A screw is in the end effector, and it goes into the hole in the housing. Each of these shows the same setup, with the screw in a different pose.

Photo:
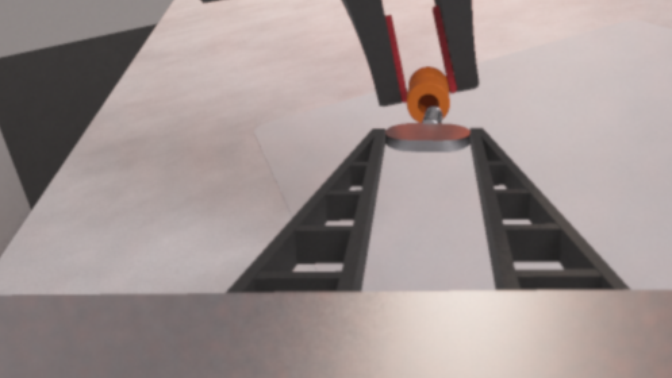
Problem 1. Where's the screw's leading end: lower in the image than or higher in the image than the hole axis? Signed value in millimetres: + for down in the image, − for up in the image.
-0.2

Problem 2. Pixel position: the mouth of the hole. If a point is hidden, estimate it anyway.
[428, 104]

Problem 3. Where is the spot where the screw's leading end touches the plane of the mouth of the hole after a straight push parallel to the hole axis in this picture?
[433, 103]

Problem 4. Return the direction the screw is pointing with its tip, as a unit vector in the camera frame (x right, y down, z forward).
[0.08, -0.25, 0.97]

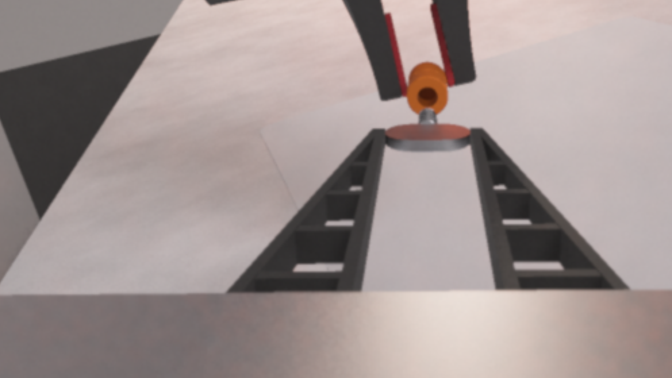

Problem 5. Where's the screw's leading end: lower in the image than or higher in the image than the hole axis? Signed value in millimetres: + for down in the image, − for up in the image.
0.0

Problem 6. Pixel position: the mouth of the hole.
[427, 97]

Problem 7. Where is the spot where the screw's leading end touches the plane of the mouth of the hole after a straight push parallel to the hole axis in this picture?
[427, 97]

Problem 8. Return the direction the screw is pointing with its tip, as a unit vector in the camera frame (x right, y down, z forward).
[-0.01, -0.23, 0.97]

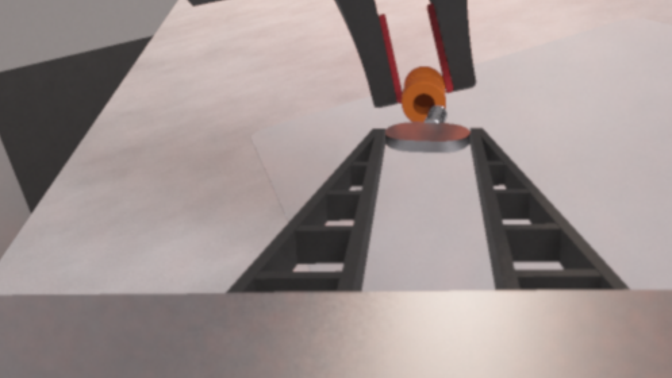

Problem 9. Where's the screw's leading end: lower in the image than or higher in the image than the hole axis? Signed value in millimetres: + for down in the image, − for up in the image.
0.8

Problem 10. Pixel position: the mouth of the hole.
[424, 104]

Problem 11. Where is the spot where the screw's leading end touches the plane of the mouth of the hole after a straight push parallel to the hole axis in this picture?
[438, 106]

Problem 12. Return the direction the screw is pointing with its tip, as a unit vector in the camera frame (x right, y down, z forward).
[0.15, -0.27, 0.95]

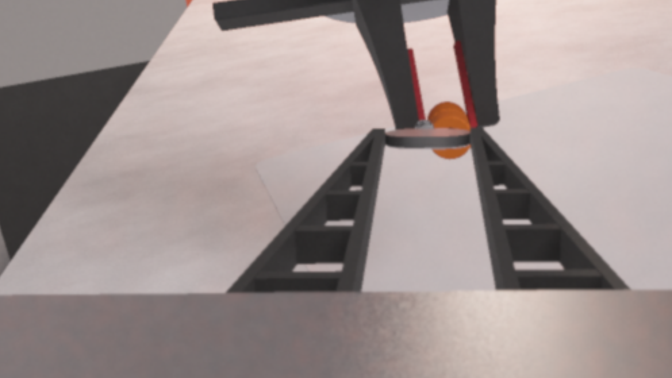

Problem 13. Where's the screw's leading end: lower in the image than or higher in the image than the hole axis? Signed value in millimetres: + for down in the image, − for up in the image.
-4.7

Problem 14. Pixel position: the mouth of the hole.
[450, 138]

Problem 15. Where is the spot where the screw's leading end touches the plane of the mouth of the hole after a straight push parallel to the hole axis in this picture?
[423, 122]

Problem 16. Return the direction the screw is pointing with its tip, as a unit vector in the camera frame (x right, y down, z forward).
[-0.06, -0.08, 1.00]

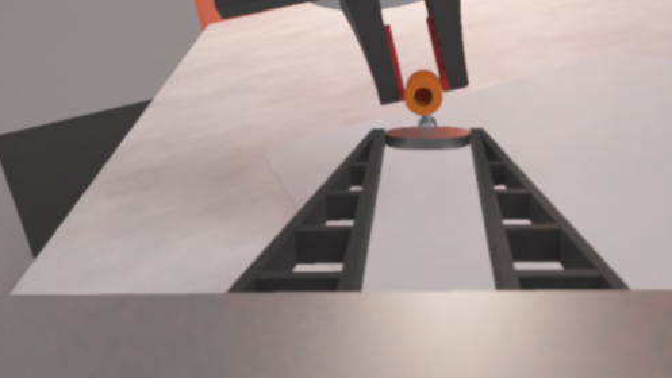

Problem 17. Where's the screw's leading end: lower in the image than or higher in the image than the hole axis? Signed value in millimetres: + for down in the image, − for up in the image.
0.7

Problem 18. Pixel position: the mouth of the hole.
[423, 97]

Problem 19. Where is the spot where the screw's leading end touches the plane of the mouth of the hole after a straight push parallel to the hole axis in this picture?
[427, 99]

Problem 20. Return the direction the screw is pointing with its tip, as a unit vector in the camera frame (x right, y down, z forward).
[-0.01, -0.15, 0.99]

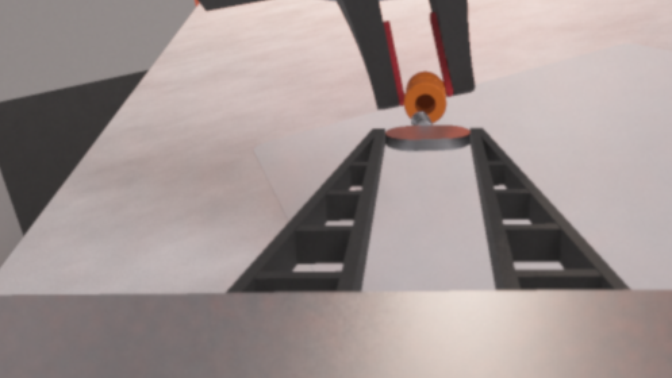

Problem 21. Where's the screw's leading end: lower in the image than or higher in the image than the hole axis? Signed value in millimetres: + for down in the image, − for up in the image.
0.9

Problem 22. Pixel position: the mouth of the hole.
[425, 104]

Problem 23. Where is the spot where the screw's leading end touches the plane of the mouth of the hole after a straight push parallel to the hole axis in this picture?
[420, 107]

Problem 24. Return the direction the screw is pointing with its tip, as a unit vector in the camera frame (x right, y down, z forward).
[-0.12, -0.19, 0.98]

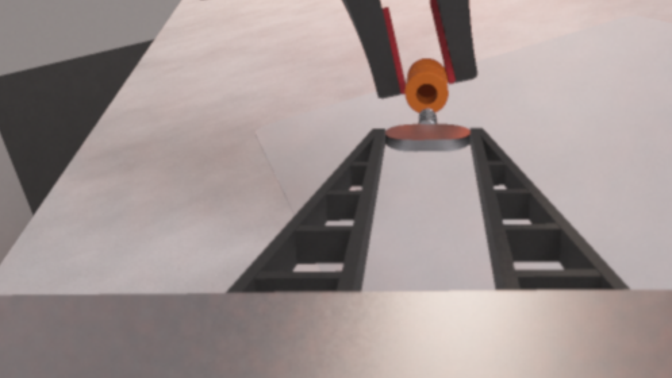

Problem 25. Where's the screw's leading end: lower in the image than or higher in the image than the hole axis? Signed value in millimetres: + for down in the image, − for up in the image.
3.2

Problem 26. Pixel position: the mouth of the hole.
[426, 94]

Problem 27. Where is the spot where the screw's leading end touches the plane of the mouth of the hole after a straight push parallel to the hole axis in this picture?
[427, 105]

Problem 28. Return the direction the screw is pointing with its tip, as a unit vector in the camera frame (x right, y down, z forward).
[-0.01, -0.23, 0.97]
